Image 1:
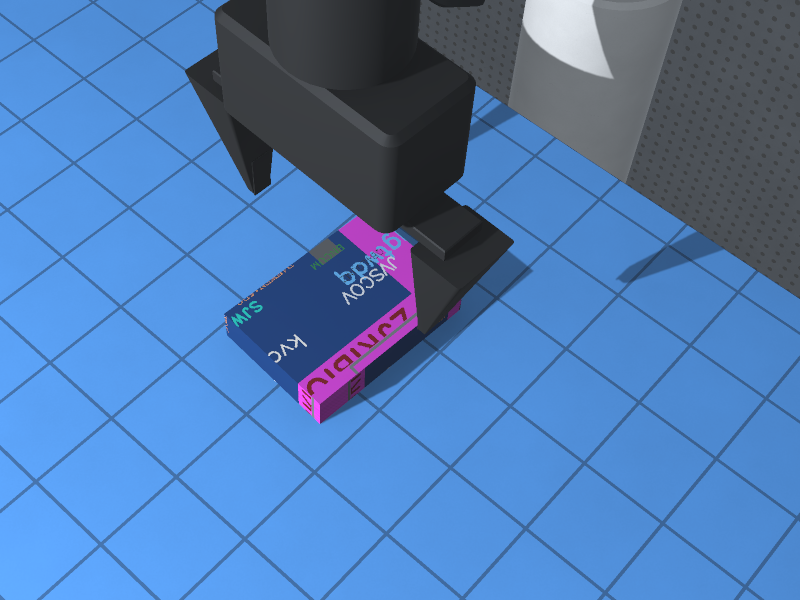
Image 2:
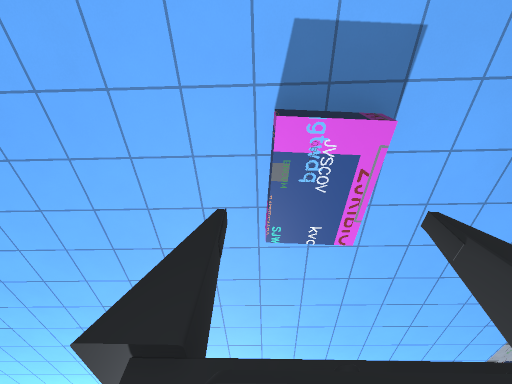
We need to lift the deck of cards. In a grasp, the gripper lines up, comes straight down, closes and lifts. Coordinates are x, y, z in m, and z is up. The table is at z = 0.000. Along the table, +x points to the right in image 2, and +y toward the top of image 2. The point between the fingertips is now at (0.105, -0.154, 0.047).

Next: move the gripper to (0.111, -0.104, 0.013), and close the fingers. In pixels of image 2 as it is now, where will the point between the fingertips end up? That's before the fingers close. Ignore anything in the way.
(334, 101)

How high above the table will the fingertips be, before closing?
0.013 m

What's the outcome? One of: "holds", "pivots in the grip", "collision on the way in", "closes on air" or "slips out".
closes on air

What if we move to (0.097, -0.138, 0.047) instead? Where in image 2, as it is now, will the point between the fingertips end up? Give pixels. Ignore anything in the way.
(313, 189)

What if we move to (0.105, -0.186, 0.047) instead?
(316, 261)

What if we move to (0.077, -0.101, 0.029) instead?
(271, 100)

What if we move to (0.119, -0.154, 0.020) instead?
(337, 190)

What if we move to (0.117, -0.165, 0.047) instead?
(345, 233)

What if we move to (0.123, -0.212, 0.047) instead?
(339, 289)

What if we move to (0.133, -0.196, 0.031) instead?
(351, 254)
